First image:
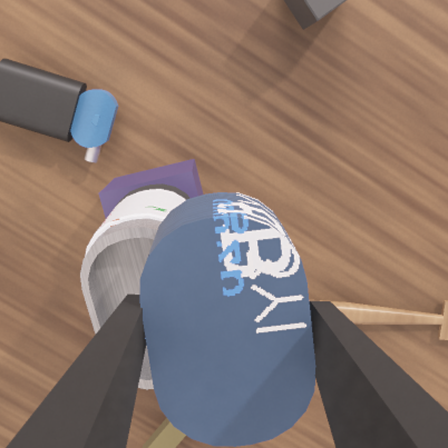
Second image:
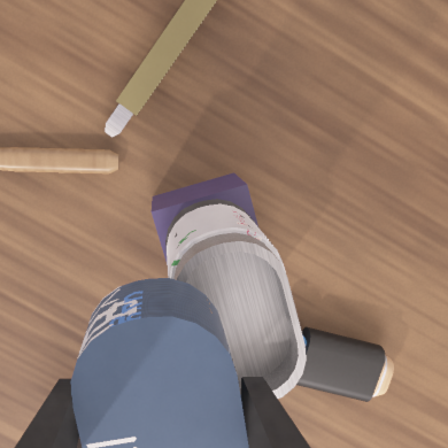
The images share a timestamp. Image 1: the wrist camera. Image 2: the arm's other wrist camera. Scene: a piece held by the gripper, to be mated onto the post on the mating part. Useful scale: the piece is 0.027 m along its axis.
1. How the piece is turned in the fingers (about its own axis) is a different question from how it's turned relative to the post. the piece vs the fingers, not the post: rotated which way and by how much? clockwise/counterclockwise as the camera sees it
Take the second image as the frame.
counterclockwise, 9°
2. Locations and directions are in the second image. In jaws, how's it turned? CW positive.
-9°
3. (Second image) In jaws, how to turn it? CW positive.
+9°
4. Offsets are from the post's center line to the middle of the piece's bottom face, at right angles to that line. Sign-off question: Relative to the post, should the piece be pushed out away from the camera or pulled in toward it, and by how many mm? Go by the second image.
In toward the camera, 6 mm
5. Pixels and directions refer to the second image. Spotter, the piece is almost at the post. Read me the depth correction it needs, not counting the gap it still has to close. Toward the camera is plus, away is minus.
+6 mm
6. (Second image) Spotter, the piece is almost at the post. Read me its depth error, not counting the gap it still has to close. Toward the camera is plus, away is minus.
-6 mm
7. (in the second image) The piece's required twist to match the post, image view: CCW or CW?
CCW
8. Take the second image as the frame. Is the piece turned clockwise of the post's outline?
Yes.
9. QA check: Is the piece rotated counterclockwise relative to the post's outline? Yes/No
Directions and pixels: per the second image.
No
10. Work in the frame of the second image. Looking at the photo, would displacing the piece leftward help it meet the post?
No
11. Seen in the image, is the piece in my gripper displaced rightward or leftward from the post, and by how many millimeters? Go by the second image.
Leftward, 23 mm
